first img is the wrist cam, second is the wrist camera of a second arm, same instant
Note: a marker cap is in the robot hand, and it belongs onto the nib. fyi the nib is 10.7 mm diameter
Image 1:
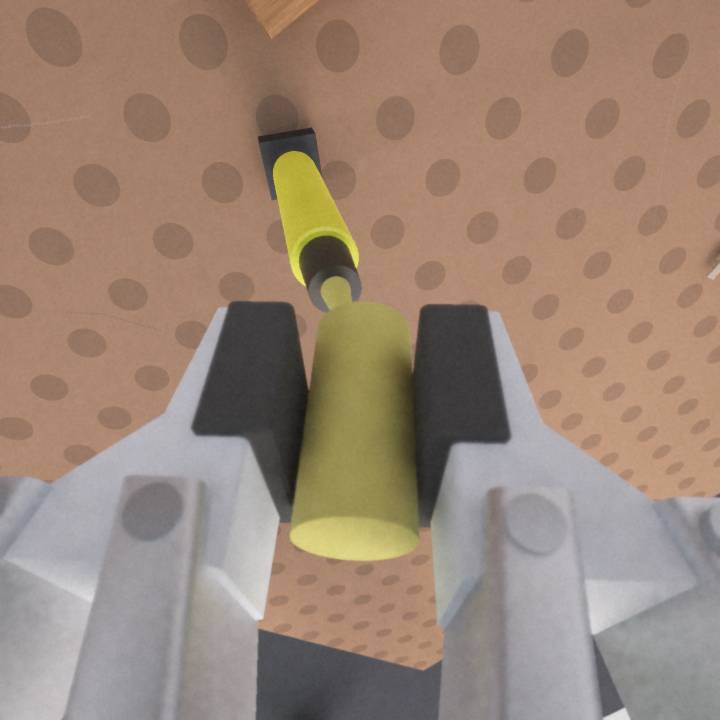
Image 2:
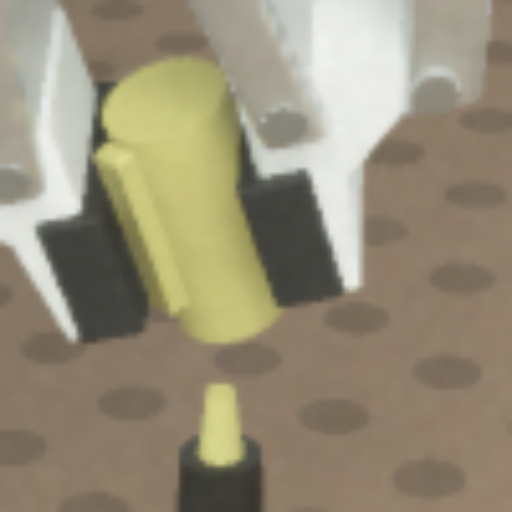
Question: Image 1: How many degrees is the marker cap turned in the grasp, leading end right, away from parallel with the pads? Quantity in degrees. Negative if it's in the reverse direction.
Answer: 0
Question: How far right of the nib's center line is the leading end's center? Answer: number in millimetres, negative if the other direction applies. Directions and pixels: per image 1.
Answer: 1.9
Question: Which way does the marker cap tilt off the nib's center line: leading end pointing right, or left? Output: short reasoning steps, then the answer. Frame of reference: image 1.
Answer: Leading end at [364, 333]
20 mm back along its center line: [358, 459]
If it were straight, that would be at [401, 429]
The difference has a component of 51.9 px left
At about 8.74 px/mm, that's 51.9 / 8.74 = 5.9 mm
Its tail end leans asin(5.9 / 20) = 17° that way, so its leading end points right
So: Right
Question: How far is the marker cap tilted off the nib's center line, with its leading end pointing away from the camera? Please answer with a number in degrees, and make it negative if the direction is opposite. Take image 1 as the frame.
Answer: -11
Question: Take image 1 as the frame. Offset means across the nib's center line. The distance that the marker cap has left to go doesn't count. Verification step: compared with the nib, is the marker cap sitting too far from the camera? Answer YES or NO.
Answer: NO
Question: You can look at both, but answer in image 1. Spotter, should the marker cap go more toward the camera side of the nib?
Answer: No
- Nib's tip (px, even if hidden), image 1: [343, 313]
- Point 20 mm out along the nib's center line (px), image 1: [370, 389]
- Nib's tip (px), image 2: [221, 390]
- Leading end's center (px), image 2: [234, 302]
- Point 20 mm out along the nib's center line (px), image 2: [221, 233]
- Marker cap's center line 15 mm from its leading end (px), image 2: [200, 202]
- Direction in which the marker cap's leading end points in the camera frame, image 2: [0.35, 0.61, 0.71]
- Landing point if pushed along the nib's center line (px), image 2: [234, 380]
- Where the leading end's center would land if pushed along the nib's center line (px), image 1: [350, 300]
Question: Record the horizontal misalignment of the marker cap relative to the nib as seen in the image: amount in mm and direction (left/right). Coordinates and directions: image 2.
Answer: 1.5 mm right
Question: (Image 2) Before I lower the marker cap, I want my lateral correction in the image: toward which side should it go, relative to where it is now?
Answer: The left.
